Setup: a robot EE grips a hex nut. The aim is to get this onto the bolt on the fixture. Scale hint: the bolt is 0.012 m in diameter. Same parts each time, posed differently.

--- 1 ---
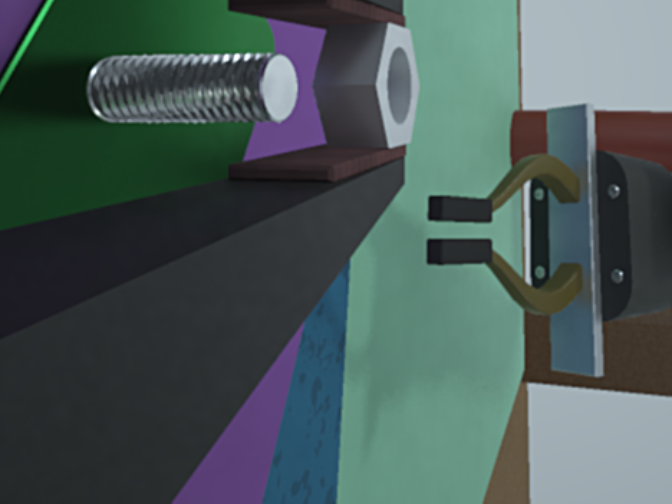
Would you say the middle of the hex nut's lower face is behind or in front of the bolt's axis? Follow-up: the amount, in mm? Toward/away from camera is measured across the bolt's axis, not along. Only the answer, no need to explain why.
0.2 mm behind
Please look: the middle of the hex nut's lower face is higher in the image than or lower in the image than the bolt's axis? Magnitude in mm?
0.1 mm higher
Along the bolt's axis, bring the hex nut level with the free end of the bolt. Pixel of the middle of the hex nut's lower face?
(281, 86)
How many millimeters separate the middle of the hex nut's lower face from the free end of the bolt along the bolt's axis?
10.8 mm

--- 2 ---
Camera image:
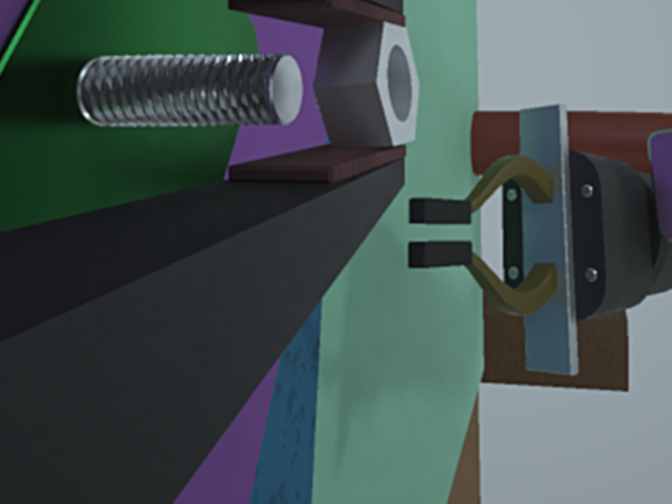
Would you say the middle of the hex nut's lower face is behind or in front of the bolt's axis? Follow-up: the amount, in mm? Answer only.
2.7 mm behind
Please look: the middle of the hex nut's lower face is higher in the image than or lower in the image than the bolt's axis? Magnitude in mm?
0.0 mm
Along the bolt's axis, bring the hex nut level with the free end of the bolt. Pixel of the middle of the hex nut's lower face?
(295, 89)
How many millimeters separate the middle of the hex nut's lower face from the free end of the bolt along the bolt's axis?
8.0 mm

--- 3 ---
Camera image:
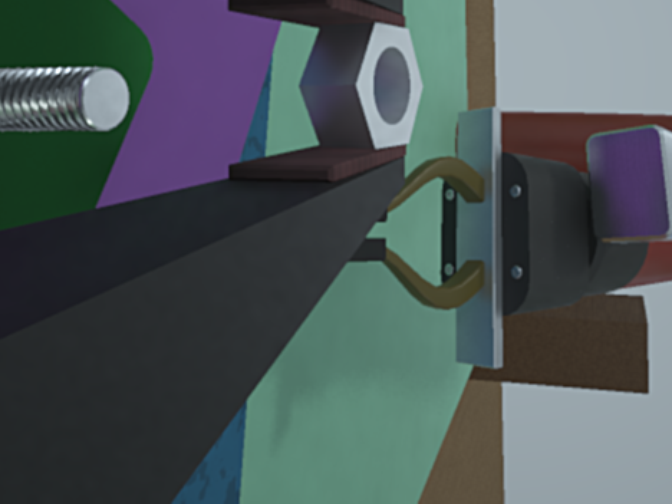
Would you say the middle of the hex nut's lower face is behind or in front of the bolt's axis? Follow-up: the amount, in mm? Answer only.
2.3 mm in front
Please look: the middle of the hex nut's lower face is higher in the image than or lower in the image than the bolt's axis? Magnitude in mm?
1.8 mm higher
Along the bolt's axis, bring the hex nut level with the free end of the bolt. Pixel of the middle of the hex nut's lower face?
(97, 88)
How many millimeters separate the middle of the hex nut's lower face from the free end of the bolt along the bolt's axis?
46.2 mm

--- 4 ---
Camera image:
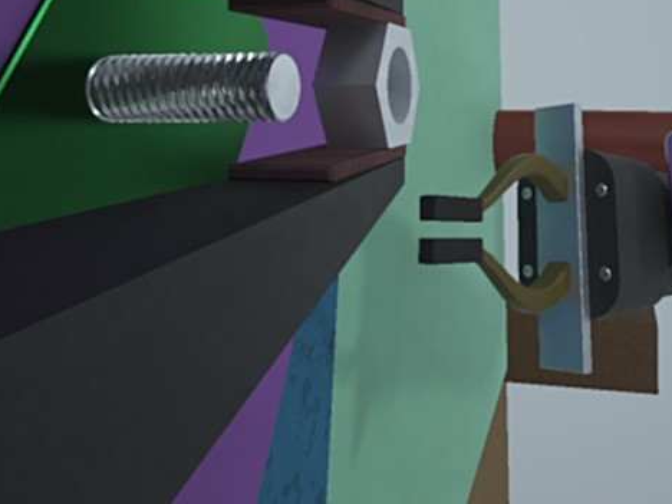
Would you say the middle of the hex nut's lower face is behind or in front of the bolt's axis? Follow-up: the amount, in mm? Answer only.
0.0 mm
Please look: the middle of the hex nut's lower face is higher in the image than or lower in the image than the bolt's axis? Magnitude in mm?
0.0 mm
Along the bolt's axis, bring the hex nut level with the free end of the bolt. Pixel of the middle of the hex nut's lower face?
(284, 86)
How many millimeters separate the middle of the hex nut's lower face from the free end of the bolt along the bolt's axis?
10.0 mm

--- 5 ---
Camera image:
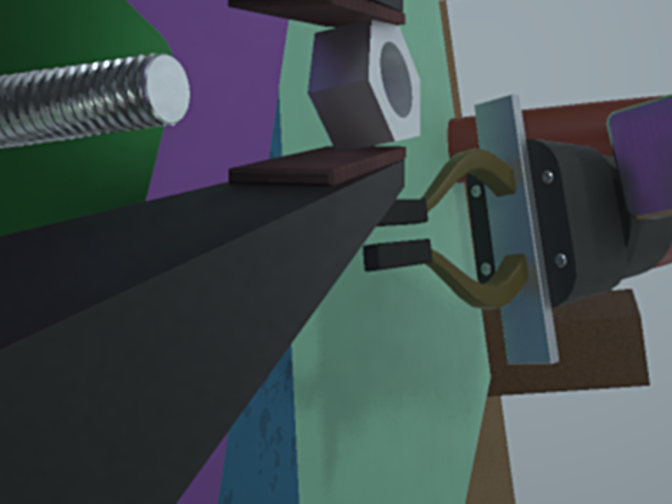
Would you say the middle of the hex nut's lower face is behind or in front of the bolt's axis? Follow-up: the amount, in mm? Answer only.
6.3 mm behind
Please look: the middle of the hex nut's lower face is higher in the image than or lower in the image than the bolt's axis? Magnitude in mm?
4.4 mm lower
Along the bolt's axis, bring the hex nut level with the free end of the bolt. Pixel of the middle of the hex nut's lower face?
(195, 111)
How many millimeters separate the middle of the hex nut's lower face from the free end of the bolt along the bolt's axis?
25.9 mm

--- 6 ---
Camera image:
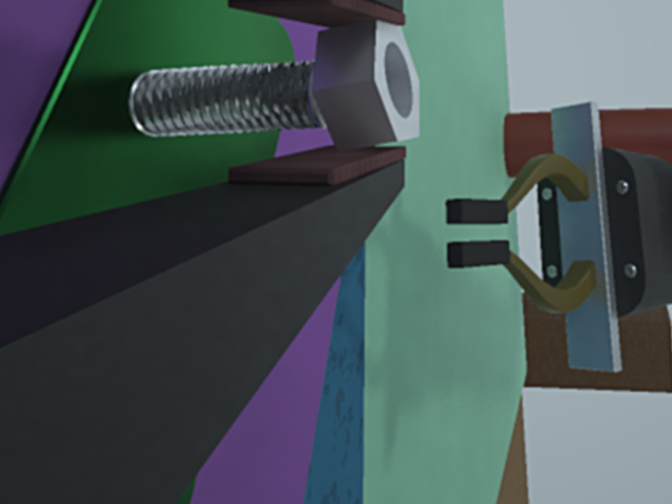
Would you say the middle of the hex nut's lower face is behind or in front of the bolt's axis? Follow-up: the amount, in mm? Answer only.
2.1 mm in front
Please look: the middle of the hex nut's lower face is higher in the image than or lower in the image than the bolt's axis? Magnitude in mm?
0.3 mm higher
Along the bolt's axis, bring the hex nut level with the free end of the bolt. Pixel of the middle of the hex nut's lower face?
(321, 92)
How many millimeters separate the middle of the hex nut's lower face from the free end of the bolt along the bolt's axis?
3.5 mm

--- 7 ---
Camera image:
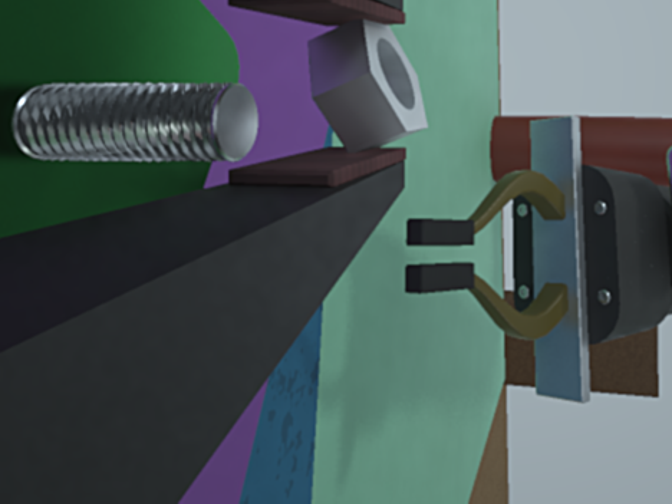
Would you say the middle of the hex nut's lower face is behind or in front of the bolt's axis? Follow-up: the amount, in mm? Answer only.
13.1 mm behind
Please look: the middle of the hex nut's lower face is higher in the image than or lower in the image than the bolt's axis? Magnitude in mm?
3.7 mm higher
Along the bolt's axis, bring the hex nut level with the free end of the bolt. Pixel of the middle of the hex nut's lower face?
(282, 98)
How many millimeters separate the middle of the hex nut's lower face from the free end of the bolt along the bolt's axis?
10.6 mm

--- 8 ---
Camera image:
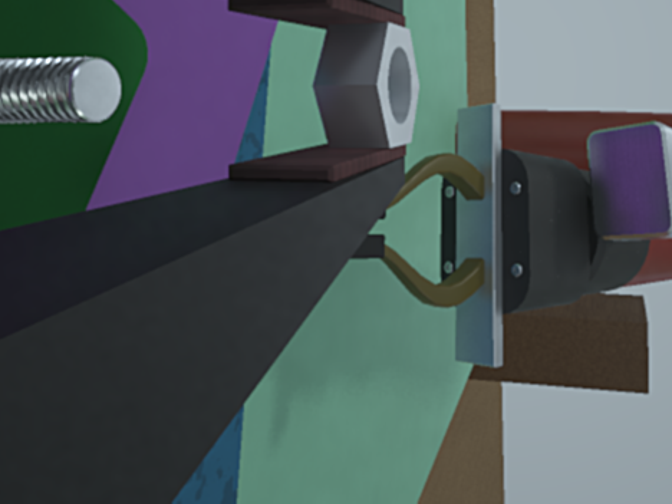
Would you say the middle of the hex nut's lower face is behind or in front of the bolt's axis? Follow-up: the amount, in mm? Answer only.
0.2 mm in front
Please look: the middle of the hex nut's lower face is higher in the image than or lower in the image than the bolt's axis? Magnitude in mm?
0.1 mm higher
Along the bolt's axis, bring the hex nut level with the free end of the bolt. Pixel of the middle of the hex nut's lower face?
(97, 89)
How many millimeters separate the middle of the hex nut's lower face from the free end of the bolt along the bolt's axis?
46.5 mm
